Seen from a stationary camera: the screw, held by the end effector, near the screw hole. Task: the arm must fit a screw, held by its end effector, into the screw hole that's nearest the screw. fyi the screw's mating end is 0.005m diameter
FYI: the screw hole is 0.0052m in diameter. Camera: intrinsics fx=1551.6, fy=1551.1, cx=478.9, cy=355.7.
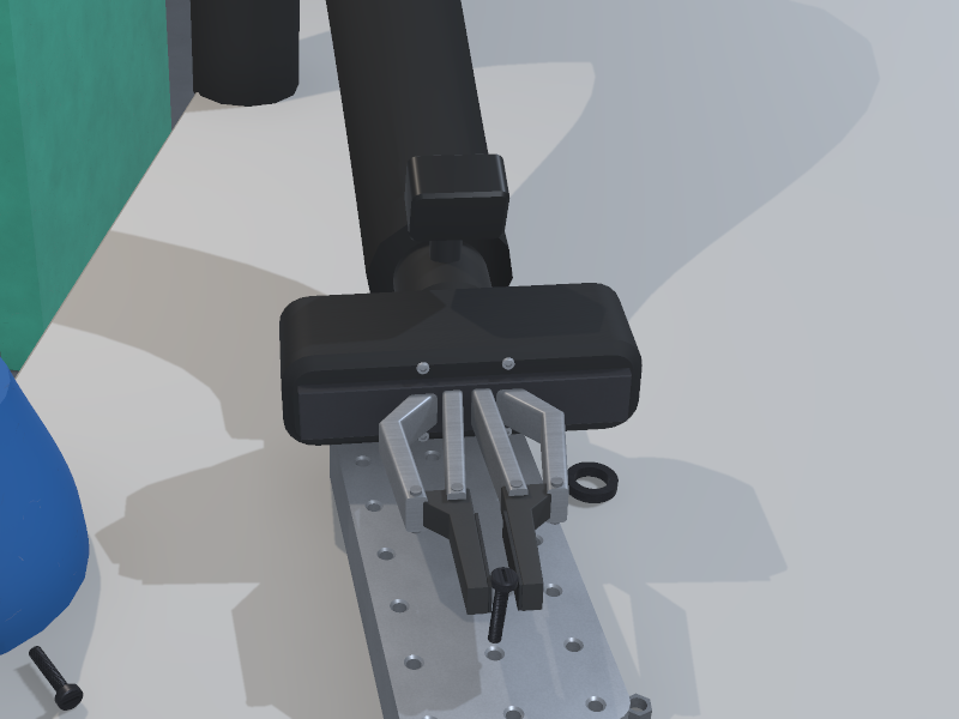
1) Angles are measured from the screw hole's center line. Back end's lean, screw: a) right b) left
a
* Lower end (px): (494, 639)
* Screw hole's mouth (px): (494, 653)
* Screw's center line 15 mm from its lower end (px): (499, 607)
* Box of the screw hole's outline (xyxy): [487, 648, 502, 658]
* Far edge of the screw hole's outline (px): (495, 648)
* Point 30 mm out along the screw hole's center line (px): (500, 589)
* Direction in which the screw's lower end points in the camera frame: [-0.11, 0.83, 0.55]
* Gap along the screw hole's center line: 8 mm
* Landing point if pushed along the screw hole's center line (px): (492, 655)
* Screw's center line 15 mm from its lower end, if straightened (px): (497, 607)
